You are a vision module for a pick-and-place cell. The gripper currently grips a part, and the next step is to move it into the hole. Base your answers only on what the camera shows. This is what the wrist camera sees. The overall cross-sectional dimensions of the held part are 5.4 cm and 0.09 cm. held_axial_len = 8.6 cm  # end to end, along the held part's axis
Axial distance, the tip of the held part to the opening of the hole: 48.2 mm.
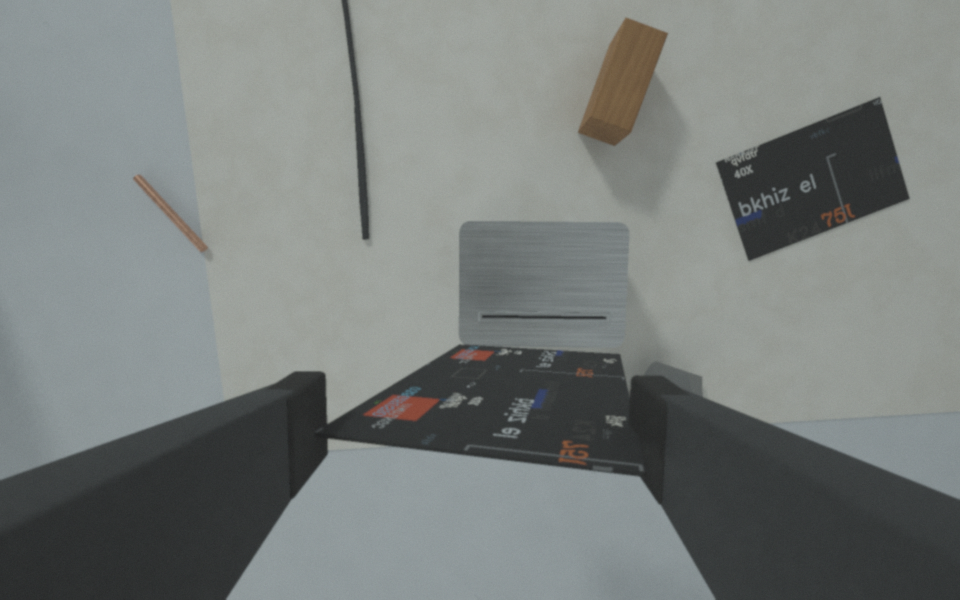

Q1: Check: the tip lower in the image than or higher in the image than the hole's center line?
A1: Lower
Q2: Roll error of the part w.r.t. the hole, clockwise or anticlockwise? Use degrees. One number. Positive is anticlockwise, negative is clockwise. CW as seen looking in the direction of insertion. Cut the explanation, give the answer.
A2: 0
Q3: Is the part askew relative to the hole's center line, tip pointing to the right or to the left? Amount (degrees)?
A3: Right, 14°
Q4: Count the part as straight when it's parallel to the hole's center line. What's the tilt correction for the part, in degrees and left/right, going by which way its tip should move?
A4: 14° left
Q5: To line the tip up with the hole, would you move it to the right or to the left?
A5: Right
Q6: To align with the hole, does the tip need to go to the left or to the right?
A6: Right
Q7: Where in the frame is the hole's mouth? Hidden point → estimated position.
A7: [544, 317]
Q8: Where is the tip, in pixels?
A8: [536, 349]
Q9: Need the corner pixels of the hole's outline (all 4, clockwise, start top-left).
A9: [483, 314], [604, 316], [604, 319], [483, 318]
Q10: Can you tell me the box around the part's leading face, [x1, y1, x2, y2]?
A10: [463, 344, 615, 356]
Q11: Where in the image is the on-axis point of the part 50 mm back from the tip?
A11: [508, 390]
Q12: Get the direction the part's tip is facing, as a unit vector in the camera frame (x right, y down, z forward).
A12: [0.25, -0.09, 0.96]
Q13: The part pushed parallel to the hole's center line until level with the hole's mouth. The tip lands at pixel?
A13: [524, 326]
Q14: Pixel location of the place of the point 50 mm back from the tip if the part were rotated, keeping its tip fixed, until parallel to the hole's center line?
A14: [560, 396]
